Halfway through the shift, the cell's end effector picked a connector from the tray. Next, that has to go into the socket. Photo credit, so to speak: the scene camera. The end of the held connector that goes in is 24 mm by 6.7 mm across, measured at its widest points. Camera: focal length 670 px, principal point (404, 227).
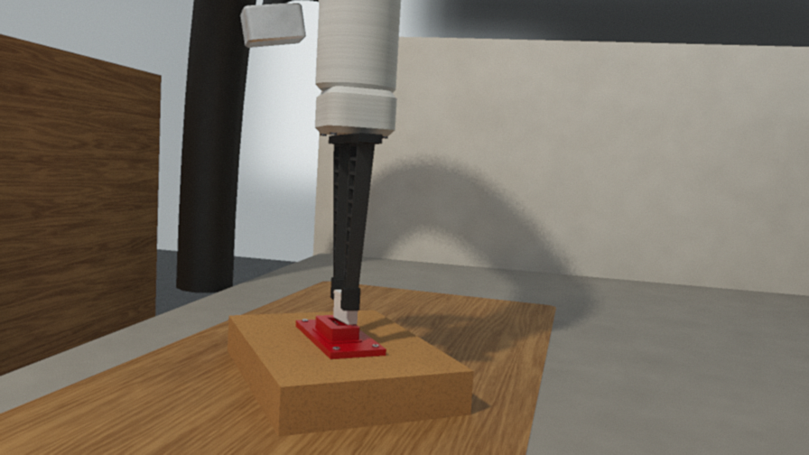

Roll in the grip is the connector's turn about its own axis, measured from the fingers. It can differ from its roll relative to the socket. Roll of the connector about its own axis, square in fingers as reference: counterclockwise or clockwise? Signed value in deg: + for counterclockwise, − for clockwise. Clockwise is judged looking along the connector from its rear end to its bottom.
13
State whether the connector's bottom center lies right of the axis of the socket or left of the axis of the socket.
right
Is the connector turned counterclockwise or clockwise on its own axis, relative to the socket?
counterclockwise
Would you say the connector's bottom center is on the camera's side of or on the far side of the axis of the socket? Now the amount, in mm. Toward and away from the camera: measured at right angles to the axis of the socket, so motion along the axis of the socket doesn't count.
Unclear from this view: probably between 4 mm to the camera's side and 9 mm to the far side. A closer look or another angle would help.
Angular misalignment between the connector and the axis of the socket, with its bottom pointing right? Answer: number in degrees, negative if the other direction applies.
0
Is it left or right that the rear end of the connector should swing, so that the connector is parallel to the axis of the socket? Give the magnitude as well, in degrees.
0°
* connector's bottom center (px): (345, 320)
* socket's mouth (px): (337, 321)
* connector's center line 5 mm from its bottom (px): (345, 313)
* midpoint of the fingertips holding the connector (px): (344, 303)
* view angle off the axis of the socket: 76°
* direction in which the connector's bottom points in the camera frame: [-0.06, 0.99, 0.10]
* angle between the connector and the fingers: 0°
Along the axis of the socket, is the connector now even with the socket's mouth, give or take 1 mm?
yes
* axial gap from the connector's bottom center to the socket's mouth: 0 mm
